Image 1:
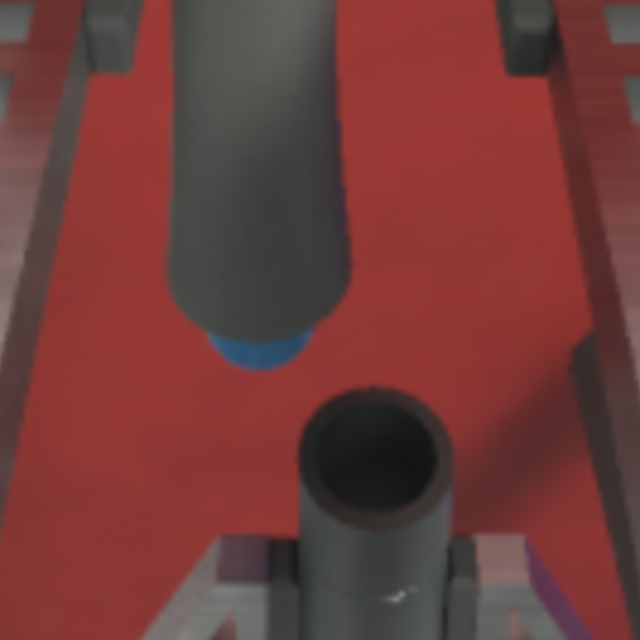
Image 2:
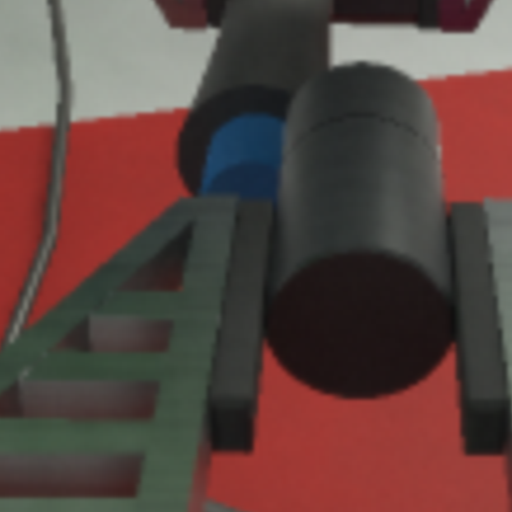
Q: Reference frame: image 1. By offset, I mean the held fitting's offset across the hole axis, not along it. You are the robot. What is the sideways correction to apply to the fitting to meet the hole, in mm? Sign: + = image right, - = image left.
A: +8.7 mm
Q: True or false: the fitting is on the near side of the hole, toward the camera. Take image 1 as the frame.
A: False
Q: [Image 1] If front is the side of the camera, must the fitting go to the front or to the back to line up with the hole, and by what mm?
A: To the front, 8.6 mm.
